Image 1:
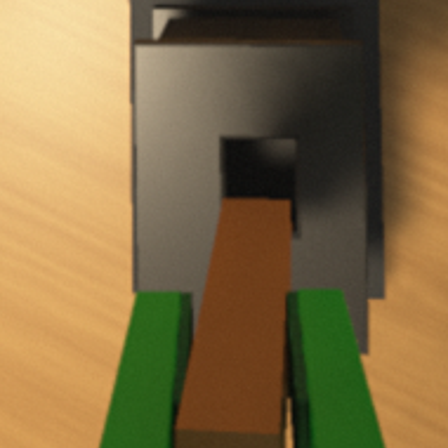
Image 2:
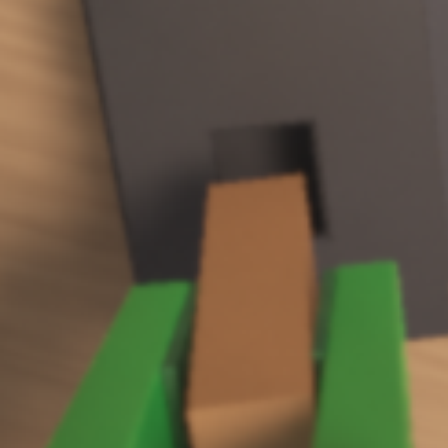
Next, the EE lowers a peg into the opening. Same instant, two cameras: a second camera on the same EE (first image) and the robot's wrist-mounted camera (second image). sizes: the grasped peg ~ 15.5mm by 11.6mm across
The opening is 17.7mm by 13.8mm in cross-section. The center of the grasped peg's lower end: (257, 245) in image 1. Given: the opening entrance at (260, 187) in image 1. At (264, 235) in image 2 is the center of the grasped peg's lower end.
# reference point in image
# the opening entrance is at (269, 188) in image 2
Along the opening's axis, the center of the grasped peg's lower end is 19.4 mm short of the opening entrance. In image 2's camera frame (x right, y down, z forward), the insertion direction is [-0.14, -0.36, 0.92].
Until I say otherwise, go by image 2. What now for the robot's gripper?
Move the peg 1.3 mm away from the camera. Then slide it straight in.
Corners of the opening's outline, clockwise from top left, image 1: (223, 140), (295, 141), (296, 234), (225, 233)
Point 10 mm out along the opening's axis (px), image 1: (258, 211)
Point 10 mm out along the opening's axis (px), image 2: (267, 216)
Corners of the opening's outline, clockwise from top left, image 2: (210, 135), (310, 124), (326, 239), (229, 251)
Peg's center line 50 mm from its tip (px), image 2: (262, 437)
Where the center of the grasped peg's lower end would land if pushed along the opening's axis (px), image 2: (268, 180)
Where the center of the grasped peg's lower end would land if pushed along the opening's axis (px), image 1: (260, 194)
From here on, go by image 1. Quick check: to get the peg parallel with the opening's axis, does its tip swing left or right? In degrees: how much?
Left, 1.3°
